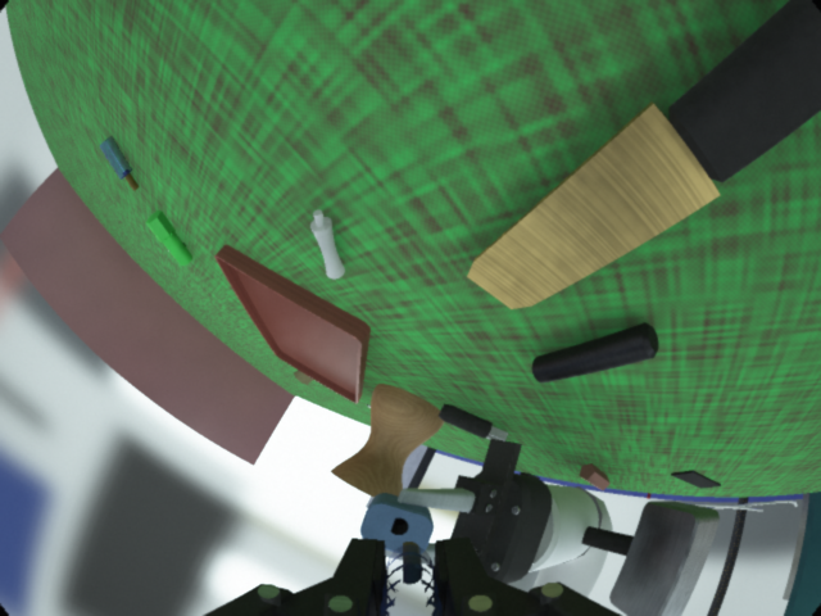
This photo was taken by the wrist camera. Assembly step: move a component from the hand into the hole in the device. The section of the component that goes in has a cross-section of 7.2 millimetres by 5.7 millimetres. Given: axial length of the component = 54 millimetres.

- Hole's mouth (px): [398, 526]
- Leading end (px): [409, 549]
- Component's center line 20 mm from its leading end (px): [409, 574]
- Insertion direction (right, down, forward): [-0.01, 0.40, 0.92]
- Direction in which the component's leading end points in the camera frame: [-0.01, 0.37, 0.93]
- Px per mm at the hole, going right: 2.4
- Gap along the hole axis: 24.8 mm
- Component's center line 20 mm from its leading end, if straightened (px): [409, 572]
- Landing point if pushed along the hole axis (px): [408, 530]
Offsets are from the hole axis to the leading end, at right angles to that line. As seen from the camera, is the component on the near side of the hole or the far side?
far
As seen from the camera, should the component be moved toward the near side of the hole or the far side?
near
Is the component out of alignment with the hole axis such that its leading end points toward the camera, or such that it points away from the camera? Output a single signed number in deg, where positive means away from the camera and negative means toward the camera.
-2
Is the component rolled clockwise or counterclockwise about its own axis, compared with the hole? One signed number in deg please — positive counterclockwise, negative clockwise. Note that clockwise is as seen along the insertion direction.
18
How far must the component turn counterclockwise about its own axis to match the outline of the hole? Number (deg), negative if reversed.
-18
